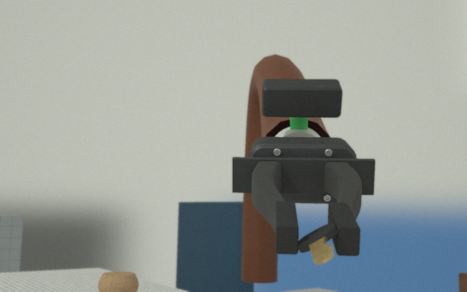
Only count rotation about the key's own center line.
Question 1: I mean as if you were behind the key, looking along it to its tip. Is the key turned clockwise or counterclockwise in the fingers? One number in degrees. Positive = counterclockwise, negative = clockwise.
-31

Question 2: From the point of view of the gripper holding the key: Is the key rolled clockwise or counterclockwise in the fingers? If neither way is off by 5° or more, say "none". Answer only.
clockwise
